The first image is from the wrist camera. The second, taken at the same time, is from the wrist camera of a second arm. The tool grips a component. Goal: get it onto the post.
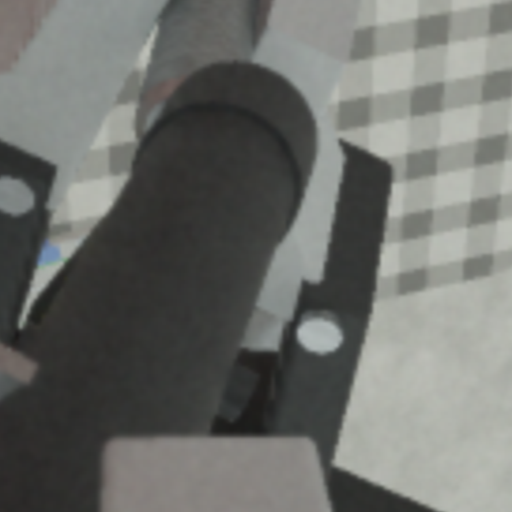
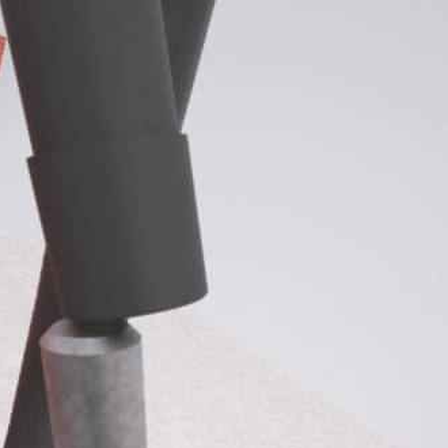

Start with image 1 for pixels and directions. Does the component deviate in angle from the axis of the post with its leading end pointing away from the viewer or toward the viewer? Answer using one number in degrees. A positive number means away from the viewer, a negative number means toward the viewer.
8
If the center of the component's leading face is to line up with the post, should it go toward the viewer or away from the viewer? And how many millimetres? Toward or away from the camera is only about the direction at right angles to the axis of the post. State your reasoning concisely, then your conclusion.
Image 1: leading end at (238, 138), post at (186, 132)
Image 2: leading end at (135, 305), post at (90, 326)
Let g be the gap along the axis, d the offset away from image 1's camera, and s the offset to the right in image 1
s ≈ 4.2 mm
In image 1 it looks -0.3 mm out along the axis: 0.44 g + 0.9 d - 0.03 s = -0.3
In image 2 it looks 1.5 mm out along the axis: 0.96 g - 0.28 d + 0.04 s = 1.5
Solving: g = 1.2 mm, d = -0.8 mm
Answer: 0.8 mm away
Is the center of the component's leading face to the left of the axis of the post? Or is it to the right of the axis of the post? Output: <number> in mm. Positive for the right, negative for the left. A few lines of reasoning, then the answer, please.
Leading end at (238, 138), post at (186, 132)
Gap along the axis ≈ 1.2 mm
Pushed straight on, it lands at (239, 132)
Its miss has a component of 52.6 px to the right
Scale that way ≈ 12.5 px/mm
Offset = 52.6 / 12.5 = 4.2 mm
Answer: 4.2
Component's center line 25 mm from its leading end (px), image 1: (186, 246)
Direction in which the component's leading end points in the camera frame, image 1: [0.15, -0.44, 0.89]
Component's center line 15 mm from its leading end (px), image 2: (99, 106)
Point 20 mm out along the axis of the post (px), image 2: (63, 38)
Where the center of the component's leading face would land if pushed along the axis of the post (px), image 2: (136, 319)
